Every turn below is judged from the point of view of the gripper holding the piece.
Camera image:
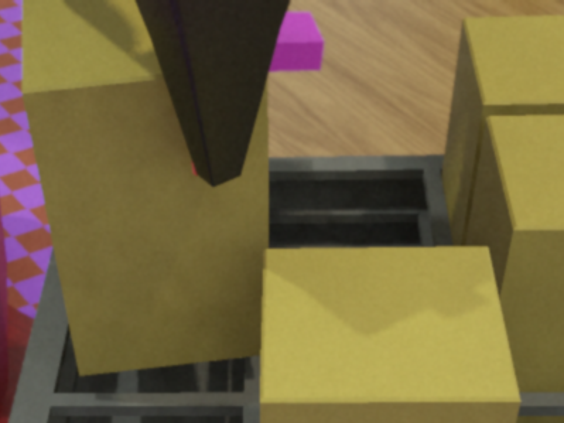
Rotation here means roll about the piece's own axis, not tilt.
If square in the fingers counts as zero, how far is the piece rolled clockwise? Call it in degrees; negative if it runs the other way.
26
